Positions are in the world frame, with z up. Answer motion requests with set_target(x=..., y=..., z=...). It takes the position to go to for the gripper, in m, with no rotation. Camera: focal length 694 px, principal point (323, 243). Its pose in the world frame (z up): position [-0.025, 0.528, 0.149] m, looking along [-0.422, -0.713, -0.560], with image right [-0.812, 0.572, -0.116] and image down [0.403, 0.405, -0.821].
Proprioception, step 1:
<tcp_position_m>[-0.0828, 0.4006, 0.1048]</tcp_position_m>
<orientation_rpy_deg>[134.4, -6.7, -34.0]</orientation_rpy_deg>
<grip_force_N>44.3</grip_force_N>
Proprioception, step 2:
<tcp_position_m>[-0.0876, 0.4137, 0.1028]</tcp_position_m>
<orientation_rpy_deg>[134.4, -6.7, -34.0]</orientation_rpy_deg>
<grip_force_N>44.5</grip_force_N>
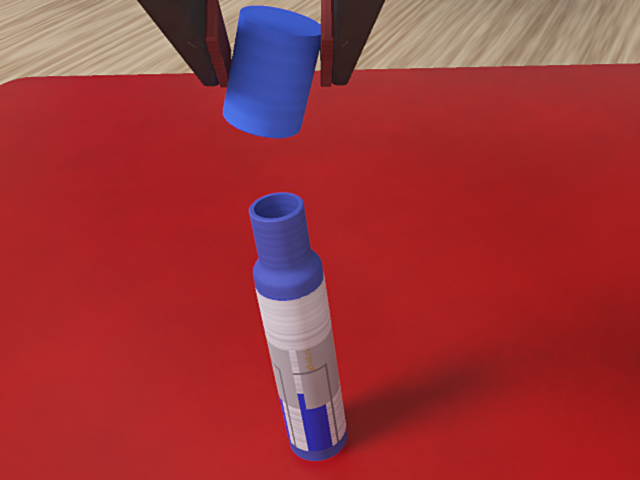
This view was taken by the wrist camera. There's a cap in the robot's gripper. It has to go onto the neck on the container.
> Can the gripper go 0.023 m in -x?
set_target(x=-0.1106, y=0.4137, z=0.1028)
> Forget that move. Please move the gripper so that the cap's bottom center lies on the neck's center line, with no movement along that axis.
set_target(x=-0.0879, y=0.4125, z=0.1028)
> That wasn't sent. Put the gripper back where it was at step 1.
set_target(x=-0.0828, y=0.4006, z=0.1048)
